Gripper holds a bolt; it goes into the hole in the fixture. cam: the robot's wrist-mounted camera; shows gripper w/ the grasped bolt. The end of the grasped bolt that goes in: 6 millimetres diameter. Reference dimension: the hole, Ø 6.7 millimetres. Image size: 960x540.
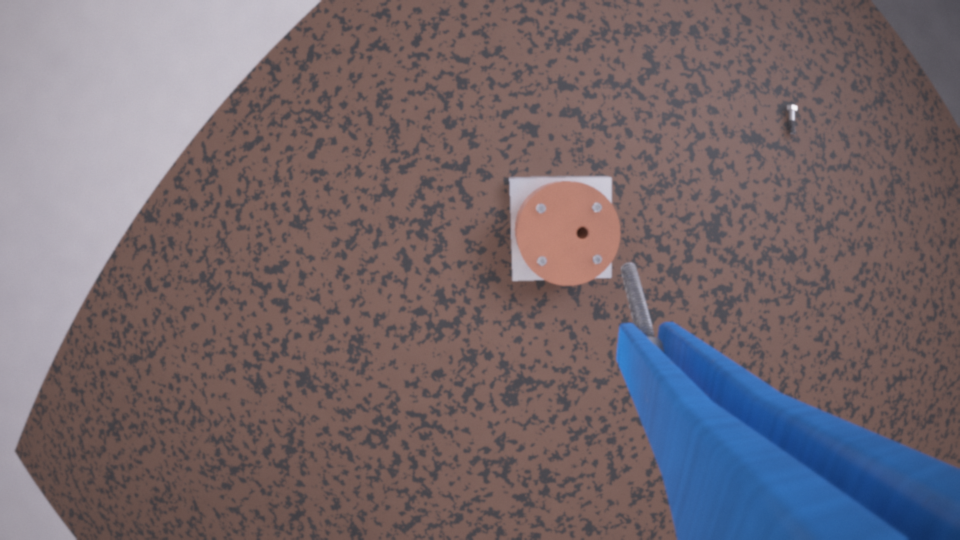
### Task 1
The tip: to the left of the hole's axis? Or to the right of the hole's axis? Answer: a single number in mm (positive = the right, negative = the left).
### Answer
0.3

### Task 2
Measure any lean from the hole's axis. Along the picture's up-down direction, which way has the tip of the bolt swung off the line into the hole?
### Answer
Upward

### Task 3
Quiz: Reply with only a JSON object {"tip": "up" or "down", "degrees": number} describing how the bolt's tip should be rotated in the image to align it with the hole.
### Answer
{"tip": "down", "degrees": 31}

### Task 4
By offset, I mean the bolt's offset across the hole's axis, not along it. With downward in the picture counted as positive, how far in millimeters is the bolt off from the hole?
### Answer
+3.1 mm

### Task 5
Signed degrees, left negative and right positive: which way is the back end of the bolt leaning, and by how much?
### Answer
-2°

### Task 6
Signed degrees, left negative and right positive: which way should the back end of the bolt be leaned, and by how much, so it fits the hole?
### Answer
+2°
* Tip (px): [628, 268]
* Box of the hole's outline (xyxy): [576, 227, 588, 239]
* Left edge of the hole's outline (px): [576, 233]
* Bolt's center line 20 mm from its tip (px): [638, 307]
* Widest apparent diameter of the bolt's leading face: 16 px
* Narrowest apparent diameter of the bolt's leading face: 11 px
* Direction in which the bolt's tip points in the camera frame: [0.05, -0.66, 0.75]

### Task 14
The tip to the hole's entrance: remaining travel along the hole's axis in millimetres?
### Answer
Unclear when looking along the axis: roughly 72 to 100 mm. A look from the side would help.
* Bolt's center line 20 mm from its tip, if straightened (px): [644, 279]
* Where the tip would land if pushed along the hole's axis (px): [583, 238]
